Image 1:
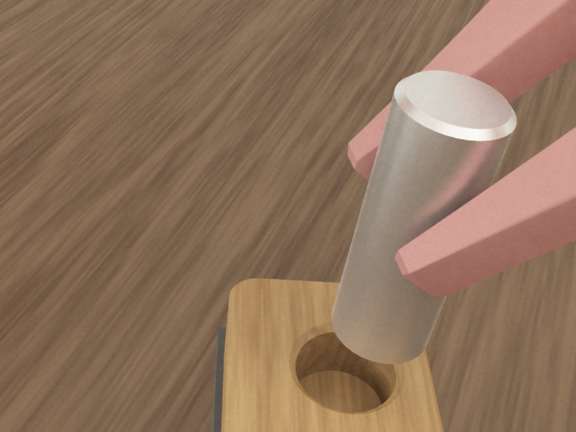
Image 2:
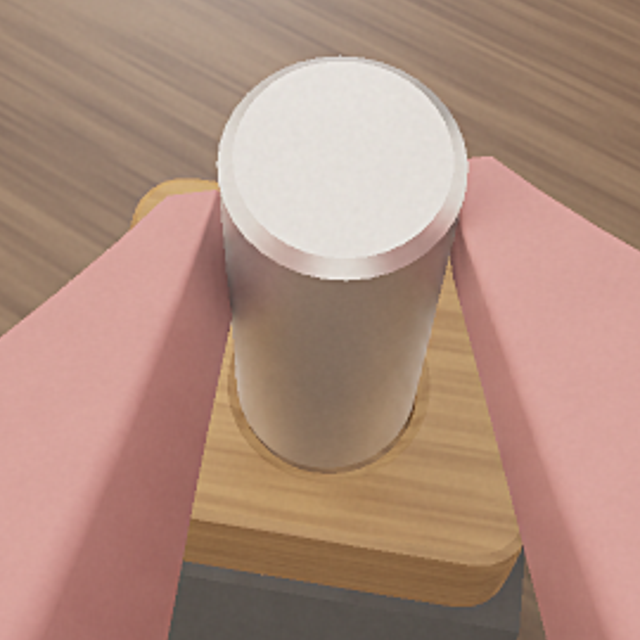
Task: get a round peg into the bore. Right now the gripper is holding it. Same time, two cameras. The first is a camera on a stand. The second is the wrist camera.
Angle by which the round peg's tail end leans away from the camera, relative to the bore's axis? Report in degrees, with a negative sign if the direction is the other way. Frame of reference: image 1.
1
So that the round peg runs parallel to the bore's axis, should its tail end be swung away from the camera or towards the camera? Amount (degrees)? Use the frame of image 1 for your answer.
1° towards
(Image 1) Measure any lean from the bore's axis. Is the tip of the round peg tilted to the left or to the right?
The tip is tilted to the left.
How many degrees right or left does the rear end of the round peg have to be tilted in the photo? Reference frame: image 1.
3° left.
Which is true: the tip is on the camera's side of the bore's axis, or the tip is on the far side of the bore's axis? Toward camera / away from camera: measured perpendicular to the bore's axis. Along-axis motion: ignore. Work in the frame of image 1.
far side
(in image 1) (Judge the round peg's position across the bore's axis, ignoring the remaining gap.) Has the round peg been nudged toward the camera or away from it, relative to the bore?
Away from it
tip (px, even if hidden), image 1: (378, 329)
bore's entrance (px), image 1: (346, 365)
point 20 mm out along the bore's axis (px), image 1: (359, 313)
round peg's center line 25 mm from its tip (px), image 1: (403, 256)
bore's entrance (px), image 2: (329, 381)
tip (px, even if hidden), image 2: (326, 381)
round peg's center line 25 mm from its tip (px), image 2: (331, 315)
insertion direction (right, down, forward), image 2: [-0.03, 0.58, 0.81]
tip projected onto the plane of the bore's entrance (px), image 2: (324, 417)
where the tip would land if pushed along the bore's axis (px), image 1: (368, 366)
